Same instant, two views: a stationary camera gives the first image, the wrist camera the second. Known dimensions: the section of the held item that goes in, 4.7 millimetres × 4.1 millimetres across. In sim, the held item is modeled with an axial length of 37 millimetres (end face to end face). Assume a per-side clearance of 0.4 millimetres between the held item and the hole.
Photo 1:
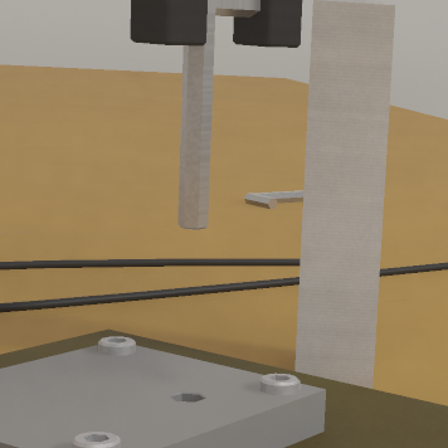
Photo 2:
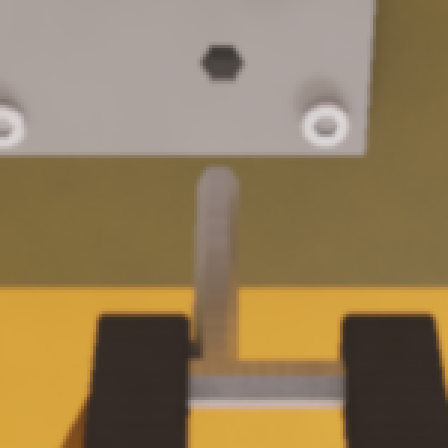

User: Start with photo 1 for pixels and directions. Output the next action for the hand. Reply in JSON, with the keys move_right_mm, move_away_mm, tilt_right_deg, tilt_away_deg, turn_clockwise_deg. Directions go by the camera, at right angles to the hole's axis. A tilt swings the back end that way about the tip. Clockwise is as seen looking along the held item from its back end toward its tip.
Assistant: {"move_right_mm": 0.2, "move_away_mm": 0.2, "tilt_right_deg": 0, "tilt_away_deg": 0, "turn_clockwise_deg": 0}
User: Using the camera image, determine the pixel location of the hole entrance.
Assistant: (187, 397)
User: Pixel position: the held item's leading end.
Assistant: (192, 227)
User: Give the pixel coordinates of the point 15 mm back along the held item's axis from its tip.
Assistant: (196, 131)
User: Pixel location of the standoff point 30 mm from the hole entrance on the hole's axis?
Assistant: (194, 210)
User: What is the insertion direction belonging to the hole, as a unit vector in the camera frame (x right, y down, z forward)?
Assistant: [-0.06, 0.98, 0.17]
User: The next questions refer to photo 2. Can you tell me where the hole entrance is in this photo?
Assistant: (222, 63)
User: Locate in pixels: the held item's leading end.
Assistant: (218, 181)
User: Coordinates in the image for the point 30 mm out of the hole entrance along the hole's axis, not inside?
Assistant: (220, 195)
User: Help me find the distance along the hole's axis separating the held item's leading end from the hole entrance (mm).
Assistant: 27
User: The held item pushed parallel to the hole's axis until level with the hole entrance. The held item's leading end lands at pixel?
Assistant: (220, 63)
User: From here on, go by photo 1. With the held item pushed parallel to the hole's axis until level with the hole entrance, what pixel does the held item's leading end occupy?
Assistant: (186, 397)
